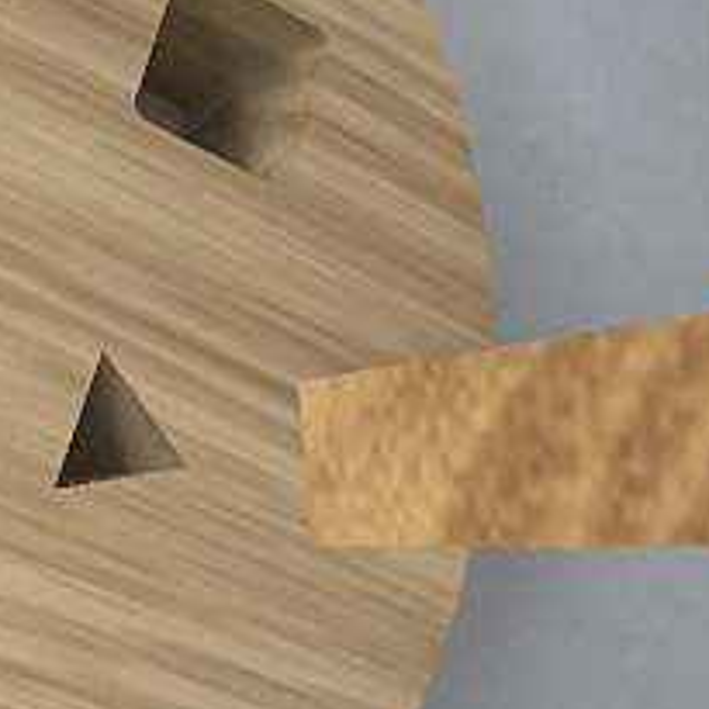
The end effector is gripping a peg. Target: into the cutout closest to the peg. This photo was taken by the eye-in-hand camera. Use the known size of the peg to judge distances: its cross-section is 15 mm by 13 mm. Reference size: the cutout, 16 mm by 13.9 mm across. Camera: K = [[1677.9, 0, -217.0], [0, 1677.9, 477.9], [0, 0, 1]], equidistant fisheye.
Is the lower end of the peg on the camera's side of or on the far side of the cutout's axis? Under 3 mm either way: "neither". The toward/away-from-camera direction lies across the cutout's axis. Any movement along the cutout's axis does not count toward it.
far side
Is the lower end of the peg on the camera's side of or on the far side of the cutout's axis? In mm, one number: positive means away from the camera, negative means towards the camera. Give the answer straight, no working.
9.0
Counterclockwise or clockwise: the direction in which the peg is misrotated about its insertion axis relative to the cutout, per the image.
counterclockwise
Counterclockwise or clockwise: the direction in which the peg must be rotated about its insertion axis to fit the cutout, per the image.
clockwise
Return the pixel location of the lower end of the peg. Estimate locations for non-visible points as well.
(341, 461)
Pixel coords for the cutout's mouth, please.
(115, 435)
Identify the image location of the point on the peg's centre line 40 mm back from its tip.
(628, 436)
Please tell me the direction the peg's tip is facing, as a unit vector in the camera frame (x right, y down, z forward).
[-0.22, 0.03, 0.97]
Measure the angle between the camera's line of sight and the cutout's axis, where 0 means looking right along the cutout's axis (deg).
25°
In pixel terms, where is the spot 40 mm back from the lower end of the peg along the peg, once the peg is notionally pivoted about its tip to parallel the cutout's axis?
(628, 436)
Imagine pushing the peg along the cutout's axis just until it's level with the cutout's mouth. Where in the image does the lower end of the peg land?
(195, 473)
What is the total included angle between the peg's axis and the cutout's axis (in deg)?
0°
